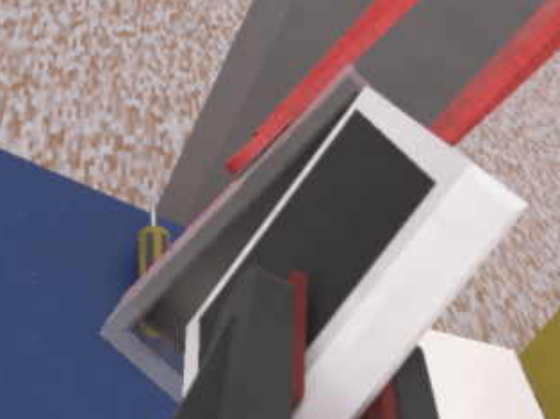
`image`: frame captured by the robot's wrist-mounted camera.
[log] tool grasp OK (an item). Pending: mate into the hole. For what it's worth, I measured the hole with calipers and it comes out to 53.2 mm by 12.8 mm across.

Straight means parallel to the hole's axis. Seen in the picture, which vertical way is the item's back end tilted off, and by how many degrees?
Down, 5°

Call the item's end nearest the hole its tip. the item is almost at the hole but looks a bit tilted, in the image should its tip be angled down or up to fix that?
its tip should be angled down.

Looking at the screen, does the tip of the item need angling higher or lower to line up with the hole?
Lower

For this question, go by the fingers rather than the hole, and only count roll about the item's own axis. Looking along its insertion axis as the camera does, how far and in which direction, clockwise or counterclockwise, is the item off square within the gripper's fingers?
It's 8° clockwise off square in the fingers.

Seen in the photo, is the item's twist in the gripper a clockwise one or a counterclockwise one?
It's a clockwise twist.

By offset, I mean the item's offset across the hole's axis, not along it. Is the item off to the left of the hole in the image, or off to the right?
It's off to the right.

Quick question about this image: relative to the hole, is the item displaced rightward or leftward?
It's displaced rightward.

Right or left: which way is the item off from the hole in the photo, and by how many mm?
Right, 3.8 mm

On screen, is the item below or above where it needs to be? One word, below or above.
above

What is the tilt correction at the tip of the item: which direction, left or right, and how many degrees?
Right, 6°

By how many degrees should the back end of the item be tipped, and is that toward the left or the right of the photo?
6°, toward the left.

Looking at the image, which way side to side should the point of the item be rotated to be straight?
Right

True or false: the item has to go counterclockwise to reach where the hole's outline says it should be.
False.
